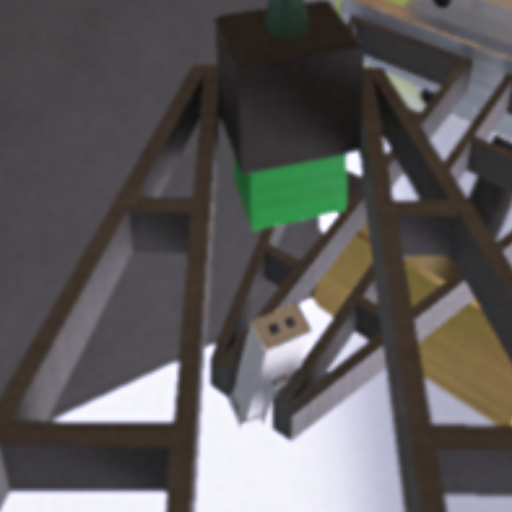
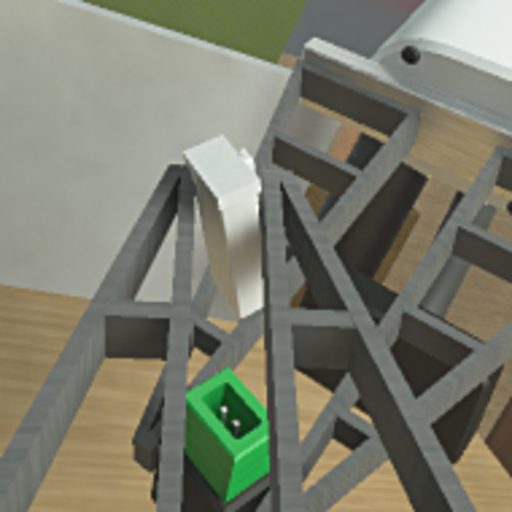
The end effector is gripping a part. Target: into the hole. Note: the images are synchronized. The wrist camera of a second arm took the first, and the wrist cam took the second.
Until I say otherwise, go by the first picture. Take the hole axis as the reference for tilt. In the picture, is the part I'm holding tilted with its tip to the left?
No

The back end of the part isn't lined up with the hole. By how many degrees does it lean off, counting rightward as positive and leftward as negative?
-10°

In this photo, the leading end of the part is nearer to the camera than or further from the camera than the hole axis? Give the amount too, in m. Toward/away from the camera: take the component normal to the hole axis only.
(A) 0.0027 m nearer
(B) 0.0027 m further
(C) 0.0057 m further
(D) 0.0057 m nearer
B

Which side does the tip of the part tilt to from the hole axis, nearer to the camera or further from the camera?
Nearer

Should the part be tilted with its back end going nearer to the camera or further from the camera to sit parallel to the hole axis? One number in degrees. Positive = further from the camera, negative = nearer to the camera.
-12

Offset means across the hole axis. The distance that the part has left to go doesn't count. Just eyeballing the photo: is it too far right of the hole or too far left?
It's too far left.

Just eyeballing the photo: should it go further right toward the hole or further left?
It should go further right.

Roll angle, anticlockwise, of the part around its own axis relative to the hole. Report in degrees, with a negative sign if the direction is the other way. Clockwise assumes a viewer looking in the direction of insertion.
-13

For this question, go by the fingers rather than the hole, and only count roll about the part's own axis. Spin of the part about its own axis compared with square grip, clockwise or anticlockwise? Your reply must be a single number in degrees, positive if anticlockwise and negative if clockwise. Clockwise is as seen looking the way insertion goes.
28
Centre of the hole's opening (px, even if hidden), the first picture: [289, 198]
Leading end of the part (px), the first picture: [282, 325]
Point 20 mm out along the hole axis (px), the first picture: [290, 302]
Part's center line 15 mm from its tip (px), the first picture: [267, 373]
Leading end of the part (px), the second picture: [241, 290]
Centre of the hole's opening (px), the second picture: [231, 410]
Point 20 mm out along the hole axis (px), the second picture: [250, 322]
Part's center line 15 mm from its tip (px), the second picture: [228, 215]
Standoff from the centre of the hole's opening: 0.0278 m
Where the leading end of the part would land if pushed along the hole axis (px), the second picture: [215, 416]
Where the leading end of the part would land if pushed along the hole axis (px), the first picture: [279, 186]
